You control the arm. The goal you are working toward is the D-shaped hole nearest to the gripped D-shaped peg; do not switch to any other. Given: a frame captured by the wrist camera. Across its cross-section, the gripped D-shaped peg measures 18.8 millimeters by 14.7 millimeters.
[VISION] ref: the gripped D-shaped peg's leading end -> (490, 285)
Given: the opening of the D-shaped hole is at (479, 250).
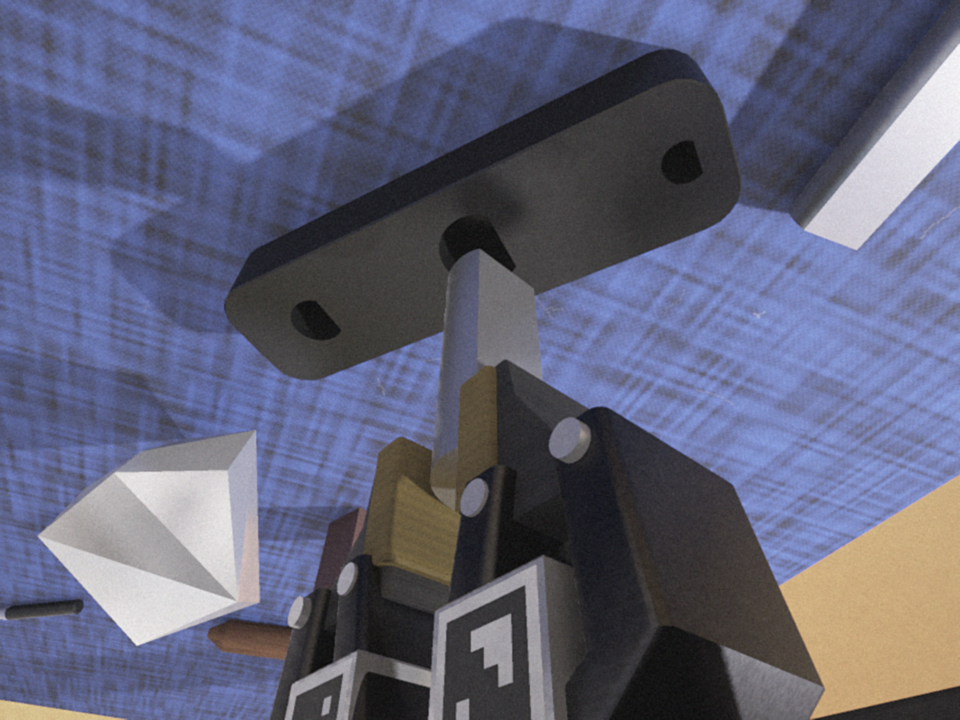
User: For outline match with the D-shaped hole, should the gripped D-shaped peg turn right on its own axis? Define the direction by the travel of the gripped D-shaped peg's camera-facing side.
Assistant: Yes

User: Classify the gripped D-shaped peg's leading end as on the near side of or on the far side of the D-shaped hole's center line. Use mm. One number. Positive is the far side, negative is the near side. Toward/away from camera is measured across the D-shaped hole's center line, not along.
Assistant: -3

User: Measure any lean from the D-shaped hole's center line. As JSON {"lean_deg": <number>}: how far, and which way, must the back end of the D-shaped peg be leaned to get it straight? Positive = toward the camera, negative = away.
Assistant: {"lean_deg": -2}

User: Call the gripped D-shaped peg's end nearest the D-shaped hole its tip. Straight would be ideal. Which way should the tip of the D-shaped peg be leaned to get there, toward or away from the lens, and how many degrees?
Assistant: Toward the lens, 2°
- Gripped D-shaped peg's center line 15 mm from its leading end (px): (491, 328)
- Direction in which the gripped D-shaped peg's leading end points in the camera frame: [0.01, -0.66, 0.75]
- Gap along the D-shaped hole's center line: 18 mm
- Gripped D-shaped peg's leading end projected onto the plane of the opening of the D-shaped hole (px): (492, 240)
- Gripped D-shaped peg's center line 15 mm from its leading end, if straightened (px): (489, 330)
